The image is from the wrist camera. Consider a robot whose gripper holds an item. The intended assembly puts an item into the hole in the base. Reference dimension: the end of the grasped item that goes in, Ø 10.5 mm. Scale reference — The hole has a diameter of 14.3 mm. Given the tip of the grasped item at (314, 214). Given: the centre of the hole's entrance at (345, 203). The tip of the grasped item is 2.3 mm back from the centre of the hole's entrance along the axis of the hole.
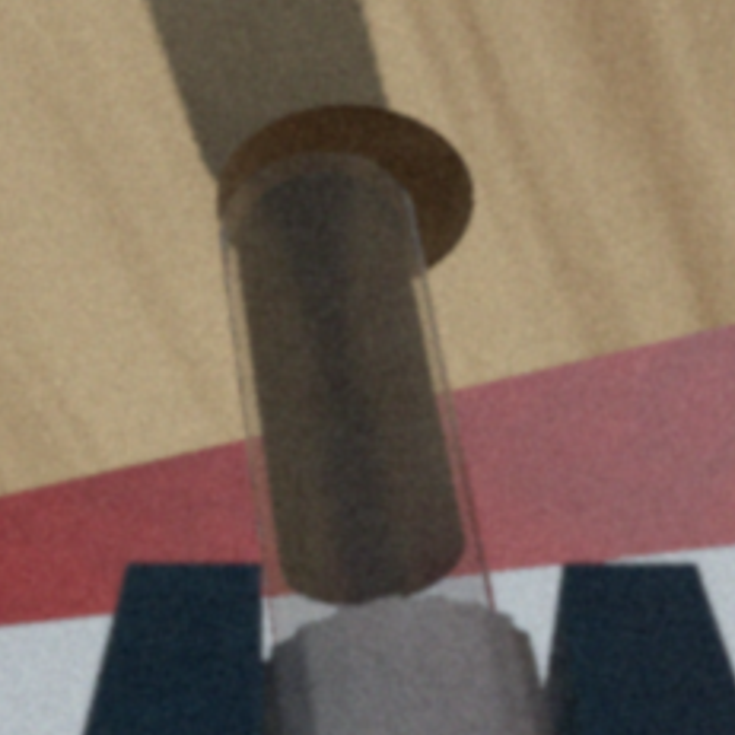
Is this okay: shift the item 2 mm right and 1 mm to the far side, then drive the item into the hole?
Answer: Not yet. Swing the item's tail end 6.7° left and 4.0° to the near side, pivoting on its tip. Then make that move, and slide it straight in.

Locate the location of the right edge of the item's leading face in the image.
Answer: (401, 205)

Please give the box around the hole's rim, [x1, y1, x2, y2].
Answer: [215, 104, 474, 294]

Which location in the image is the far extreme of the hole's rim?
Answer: (345, 294)

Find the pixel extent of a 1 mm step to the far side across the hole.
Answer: 13.4

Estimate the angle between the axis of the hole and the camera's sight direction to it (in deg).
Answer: 42.9

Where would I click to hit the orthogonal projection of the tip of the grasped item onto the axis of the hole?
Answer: (345, 232)

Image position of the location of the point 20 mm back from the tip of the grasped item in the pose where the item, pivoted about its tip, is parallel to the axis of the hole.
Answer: (316, 503)

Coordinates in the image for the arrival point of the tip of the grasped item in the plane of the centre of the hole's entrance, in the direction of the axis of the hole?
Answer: (313, 185)

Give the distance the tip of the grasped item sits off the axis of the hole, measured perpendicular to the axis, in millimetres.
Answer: 2
